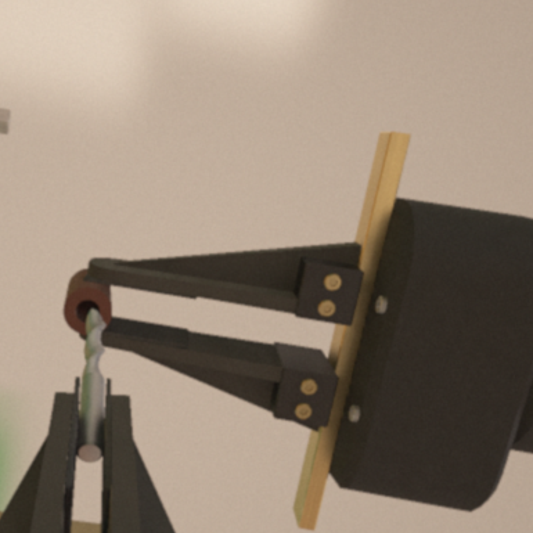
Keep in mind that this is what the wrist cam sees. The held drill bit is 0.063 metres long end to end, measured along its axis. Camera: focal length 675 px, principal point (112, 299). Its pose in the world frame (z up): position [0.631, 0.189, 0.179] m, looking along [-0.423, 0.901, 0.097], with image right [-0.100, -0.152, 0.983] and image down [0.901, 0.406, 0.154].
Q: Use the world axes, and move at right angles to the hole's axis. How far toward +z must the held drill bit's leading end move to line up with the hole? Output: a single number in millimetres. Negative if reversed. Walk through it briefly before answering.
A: Move to the right ≈ -2.7 mm, along [-0.11, -0.14, 0.98]
Move toward the bottom of the picture ≈ 0.0 mm, along [0.77, 0.61, 0.17]
z: -2.7 × 0.98 + 0.0 × 0.17 = -2.6 mm
Answer: -2.6

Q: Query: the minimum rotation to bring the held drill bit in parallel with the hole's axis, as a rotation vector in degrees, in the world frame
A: [0, 1, -12]

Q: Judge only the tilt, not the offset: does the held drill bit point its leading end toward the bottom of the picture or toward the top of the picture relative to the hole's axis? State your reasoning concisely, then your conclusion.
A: Leading end at (96, 317)
50 mm back along its center line: (91, 416)
If it were straight, that would be at (95, 376)
The difference has a component of 42.1 px toward the bottom of the picture
At about 4.13 px/mm, that's 42.1 / 4.13 = 10.2 mm
Its tail end leans asin(10.2 / 50) = 12° that way, so its leading end points toward the top of the picture
Answer: Up

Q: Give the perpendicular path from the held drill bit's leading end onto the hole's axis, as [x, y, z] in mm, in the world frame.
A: [0.3, 0.4, -2.7]

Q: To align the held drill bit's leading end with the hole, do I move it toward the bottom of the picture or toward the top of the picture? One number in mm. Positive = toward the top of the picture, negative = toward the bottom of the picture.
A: 0.0

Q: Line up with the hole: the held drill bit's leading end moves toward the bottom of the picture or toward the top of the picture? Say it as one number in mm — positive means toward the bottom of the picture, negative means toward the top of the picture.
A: 0.0

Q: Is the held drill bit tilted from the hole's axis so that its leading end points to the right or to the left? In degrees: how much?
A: Right, 1°

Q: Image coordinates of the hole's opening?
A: (87, 311)

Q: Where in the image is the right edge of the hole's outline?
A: (100, 311)

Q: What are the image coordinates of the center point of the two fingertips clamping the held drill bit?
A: (91, 413)

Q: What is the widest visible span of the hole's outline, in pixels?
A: 25 px

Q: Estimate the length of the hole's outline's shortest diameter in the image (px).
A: 24 px

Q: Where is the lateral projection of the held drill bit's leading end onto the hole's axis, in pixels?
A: (87, 317)

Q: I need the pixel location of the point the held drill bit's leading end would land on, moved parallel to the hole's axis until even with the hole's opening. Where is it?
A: (96, 311)
